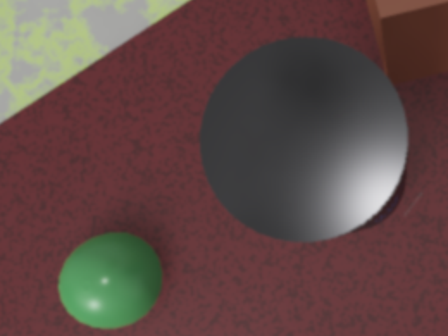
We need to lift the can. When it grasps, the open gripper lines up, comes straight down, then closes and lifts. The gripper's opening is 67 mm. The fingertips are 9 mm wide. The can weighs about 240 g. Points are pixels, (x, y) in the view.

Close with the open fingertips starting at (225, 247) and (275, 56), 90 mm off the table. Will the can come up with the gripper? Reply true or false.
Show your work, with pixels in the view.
Way in: clear.
The fingers overlap it by 44 mm from their tips.
They meet a corner or a slope.
That's too steep for friction to hold.
Answer: false
